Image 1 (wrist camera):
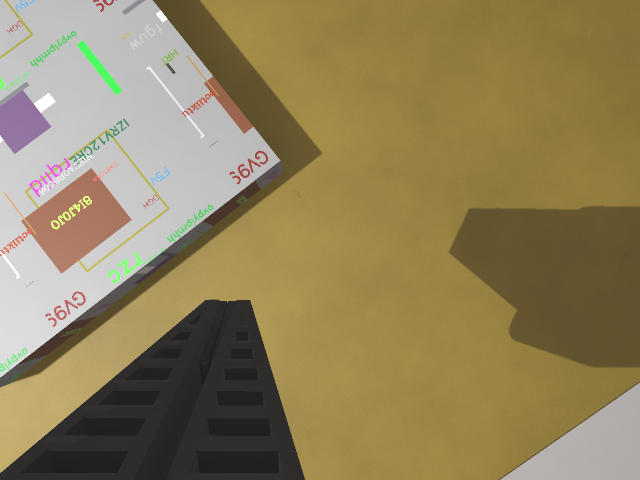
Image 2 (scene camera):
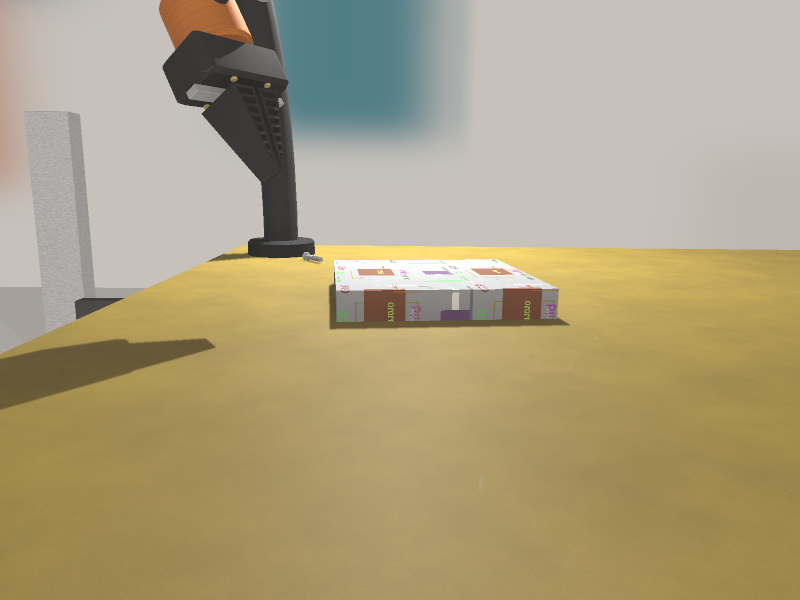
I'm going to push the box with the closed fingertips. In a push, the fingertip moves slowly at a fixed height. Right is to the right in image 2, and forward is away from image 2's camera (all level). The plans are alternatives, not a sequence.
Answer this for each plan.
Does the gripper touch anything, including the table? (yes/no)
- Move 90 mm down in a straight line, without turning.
no
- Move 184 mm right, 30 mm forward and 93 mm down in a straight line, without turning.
yes
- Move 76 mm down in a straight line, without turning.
no
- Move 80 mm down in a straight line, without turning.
no
